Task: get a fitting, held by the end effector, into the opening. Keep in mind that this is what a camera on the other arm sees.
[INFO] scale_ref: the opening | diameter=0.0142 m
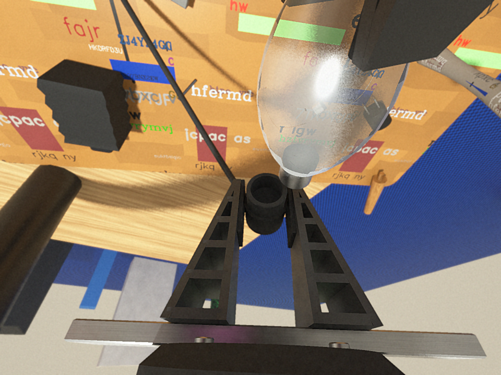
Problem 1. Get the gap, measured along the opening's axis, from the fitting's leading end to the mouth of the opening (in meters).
0.0035

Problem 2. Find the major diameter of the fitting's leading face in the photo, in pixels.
31

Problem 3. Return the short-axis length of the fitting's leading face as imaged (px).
22

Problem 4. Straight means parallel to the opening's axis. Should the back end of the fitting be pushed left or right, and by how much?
Left, 2°

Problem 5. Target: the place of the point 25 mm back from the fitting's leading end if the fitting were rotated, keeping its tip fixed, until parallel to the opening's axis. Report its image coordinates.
(306, 135)

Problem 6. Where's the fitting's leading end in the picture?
(294, 177)

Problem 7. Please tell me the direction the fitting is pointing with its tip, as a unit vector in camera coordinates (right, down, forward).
[-0.04, 0.61, 0.79]

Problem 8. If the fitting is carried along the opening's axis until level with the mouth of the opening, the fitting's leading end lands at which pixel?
(293, 181)

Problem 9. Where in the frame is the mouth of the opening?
(266, 189)

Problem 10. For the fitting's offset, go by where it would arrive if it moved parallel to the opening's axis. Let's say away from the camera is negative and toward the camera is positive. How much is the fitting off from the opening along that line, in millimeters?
-6.3 mm

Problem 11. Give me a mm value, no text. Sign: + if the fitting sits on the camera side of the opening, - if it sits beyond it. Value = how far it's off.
-6.3

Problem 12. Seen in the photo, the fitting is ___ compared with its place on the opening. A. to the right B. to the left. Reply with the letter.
A

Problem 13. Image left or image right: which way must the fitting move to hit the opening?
Image left

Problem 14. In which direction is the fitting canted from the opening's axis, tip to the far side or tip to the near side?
near side

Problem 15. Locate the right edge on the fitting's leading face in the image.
(309, 180)

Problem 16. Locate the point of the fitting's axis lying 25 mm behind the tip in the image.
(309, 129)
